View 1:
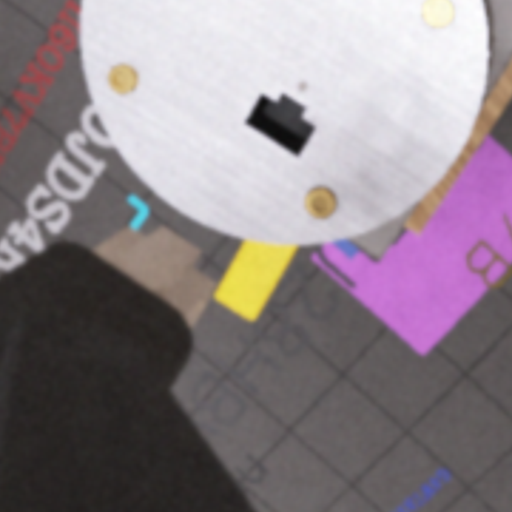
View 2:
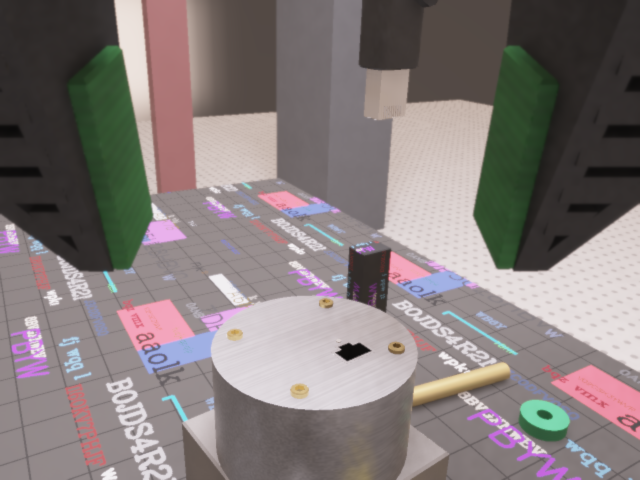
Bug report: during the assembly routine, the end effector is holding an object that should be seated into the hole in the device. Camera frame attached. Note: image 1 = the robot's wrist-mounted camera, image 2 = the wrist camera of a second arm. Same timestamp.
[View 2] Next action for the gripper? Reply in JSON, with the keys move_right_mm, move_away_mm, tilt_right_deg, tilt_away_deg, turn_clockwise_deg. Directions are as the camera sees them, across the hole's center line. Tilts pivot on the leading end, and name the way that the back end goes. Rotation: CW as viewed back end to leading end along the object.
{"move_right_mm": -5.2, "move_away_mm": -5.3, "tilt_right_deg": 0, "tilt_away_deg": 2, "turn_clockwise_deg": 0}
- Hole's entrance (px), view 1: [280, 125]
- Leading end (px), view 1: [161, 277]
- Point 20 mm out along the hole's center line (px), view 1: [252, 143]
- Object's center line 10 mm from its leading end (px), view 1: [124, 307]
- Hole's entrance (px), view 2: [353, 351]
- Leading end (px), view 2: [384, 116]
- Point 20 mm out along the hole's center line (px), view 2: [356, 303]
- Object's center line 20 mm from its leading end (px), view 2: [389, 50]
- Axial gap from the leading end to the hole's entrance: 84 mm
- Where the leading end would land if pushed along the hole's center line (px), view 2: [368, 345]
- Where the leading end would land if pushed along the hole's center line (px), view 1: [314, 145]
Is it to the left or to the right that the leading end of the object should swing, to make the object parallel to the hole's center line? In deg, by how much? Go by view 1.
2° left
